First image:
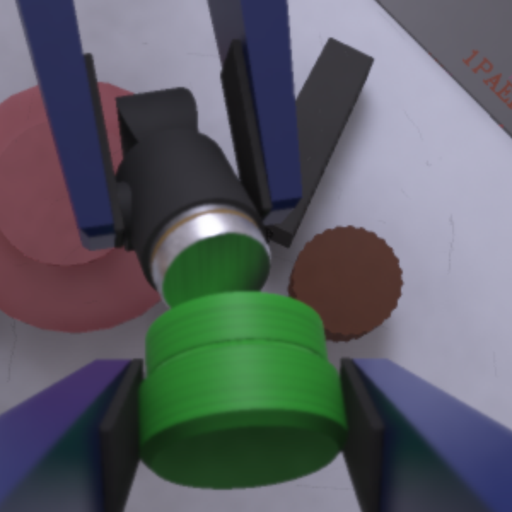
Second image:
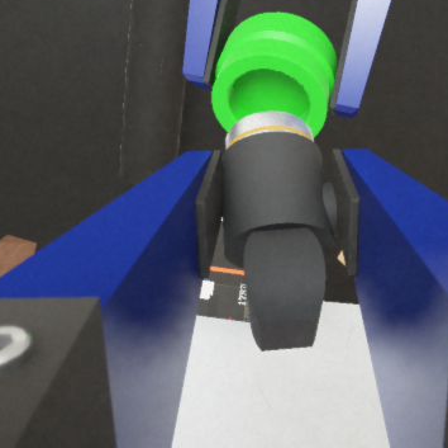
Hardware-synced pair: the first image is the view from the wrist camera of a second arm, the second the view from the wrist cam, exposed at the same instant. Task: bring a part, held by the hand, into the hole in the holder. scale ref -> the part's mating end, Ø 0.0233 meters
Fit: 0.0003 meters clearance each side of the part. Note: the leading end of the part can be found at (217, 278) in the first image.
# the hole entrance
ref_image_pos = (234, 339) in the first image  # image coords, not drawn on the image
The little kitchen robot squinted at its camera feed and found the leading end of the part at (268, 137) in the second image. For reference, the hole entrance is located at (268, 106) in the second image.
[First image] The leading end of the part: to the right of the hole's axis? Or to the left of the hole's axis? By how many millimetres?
left, 2.4 mm
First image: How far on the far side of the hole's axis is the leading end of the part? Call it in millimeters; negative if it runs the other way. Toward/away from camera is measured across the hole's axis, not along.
-0.1
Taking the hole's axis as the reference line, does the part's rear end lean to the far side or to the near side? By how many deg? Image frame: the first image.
far side, 13.5°
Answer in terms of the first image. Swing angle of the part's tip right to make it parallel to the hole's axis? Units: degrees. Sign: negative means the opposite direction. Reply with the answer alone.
-14.7
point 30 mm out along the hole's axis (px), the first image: (223, 210)
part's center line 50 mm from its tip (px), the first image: (152, 140)
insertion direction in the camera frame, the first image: [0.09, 0.89, -0.45]
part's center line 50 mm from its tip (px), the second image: (286, 321)
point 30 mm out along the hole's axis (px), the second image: (248, 177)
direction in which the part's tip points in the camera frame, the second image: [-0.09, -0.82, 0.56]
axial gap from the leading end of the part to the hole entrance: 13.7 mm
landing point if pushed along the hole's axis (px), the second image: (276, 107)
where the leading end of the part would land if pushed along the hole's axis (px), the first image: (222, 339)
